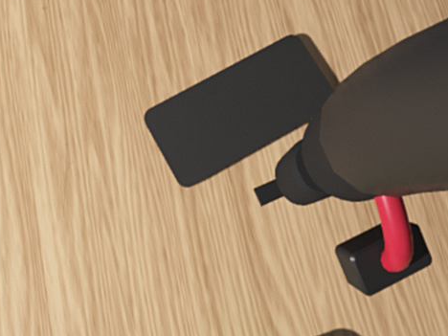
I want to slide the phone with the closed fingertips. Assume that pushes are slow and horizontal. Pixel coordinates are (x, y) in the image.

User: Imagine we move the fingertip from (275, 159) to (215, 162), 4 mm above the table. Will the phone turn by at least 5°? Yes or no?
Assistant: Yes
